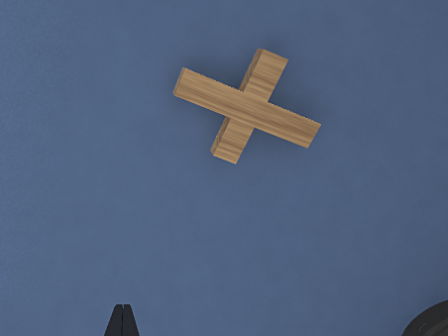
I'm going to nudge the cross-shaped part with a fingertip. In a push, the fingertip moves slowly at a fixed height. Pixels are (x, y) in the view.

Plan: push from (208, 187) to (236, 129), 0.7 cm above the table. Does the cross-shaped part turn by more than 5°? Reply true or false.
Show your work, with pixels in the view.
In the view, it goes mostly up.
The center of mass is at (246, 108).
The push's line passes through the center of mass.
Pushing up, through the center of mass, slides it with almost no turn.
Answer: false
